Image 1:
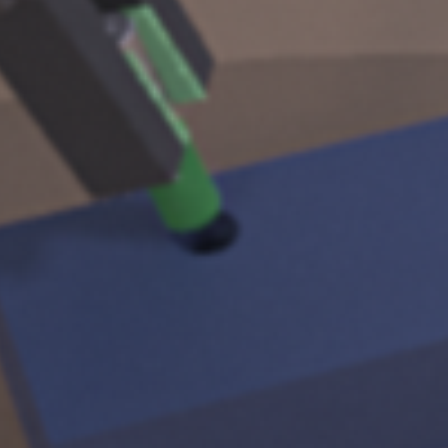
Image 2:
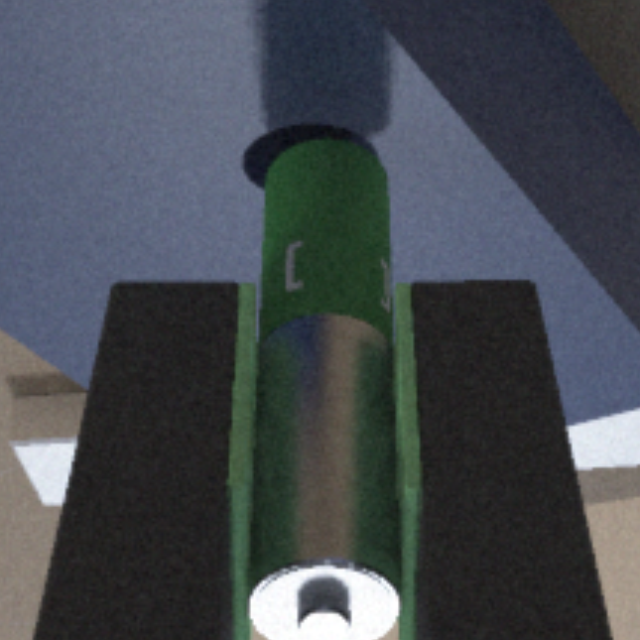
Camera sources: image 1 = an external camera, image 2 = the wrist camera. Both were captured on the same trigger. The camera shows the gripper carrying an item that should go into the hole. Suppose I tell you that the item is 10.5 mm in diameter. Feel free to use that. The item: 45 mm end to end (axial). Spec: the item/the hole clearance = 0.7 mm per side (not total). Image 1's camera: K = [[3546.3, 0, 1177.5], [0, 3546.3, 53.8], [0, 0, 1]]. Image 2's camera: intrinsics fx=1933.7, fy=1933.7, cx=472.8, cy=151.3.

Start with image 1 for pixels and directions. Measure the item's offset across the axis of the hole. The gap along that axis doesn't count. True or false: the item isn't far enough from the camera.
False

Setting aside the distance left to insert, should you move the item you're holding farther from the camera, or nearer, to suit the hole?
Nearer

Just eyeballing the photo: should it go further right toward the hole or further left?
It should go further right.

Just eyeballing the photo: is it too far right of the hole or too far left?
It's too far left.

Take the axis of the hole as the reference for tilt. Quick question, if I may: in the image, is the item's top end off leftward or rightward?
It is off 15.2° leftward.
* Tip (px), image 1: [192, 210]
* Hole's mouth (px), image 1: [205, 231]
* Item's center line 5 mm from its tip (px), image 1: [182, 191]
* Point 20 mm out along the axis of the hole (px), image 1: [197, 151]
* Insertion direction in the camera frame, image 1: [-0.11, 0.74, 0.66]
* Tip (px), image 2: [327, 183]
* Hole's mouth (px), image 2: [311, 163]
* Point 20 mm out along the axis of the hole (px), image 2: [313, 367]
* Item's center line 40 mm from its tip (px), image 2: [324, 563]
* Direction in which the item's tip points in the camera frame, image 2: [-0.05, -0.65, 0.76]
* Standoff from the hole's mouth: 4 mm
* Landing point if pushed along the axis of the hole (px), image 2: [326, 147]
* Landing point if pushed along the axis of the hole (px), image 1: [193, 225]

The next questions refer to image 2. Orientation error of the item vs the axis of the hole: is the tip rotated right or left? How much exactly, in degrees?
Right, 1.0 deg
